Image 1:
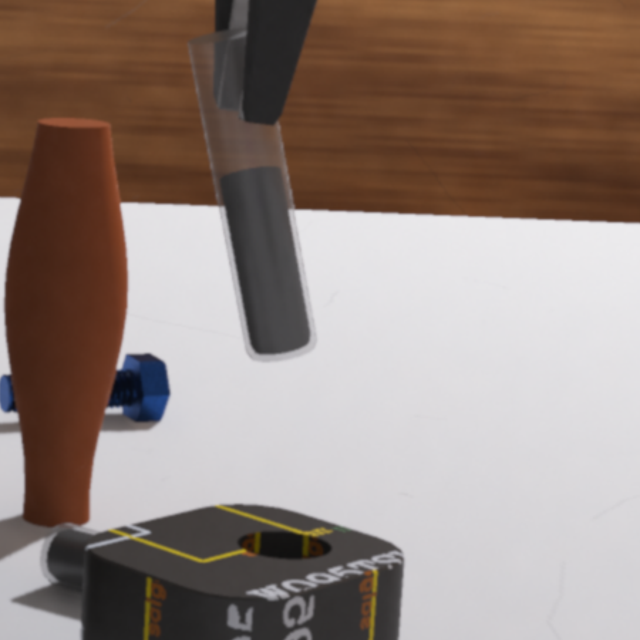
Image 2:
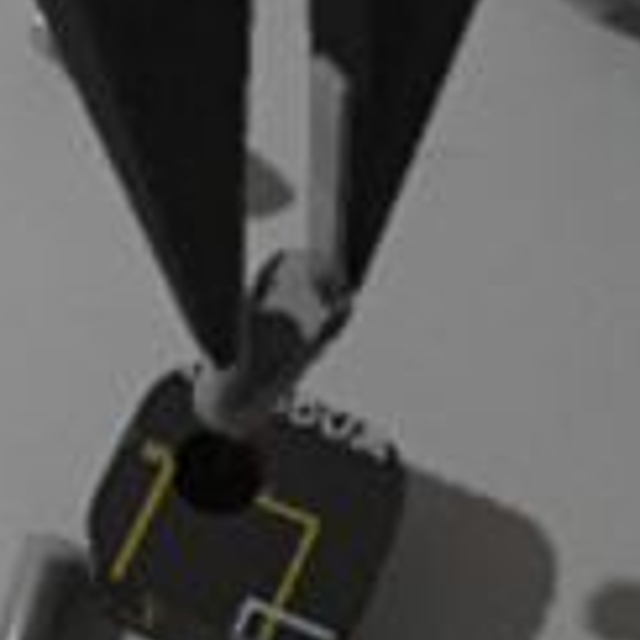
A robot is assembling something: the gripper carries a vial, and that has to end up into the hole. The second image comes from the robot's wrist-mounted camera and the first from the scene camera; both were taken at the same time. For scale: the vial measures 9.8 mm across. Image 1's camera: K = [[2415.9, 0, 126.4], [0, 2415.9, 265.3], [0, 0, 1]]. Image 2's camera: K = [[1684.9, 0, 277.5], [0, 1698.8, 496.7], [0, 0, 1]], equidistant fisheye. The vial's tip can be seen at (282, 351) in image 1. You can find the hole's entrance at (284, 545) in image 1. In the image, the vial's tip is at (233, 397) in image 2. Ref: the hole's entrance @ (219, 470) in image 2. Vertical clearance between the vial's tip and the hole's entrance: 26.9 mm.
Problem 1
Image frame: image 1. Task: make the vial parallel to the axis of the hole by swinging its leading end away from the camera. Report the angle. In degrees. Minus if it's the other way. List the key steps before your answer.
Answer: If it were straight, the vial would be seen about 78° from end-on
It's seen about 75° from end-on
Its tail end leans 78 - 75 = 3° toward the camera, so its leading end points away from the camera
Answer: -3
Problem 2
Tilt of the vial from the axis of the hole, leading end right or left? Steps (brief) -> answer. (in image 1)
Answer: Leading end at (282, 351)
30 mm back along its center line: (242, 134)
If it were straight, that would be at (296, 129)
The difference has a component of 53.3 px left
At about 7.63 px/mm, that's 53.3 / 7.63 = 7.0 mm
Its tail end leans asin(7.0 / 30) = 13° that way, so its leading end points right
Answer: right
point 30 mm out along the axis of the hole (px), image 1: (298, 329)
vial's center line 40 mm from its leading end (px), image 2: (296, 306)
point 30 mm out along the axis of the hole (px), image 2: (224, 373)
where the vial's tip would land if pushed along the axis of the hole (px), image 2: (227, 481)
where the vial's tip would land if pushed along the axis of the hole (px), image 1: (270, 545)
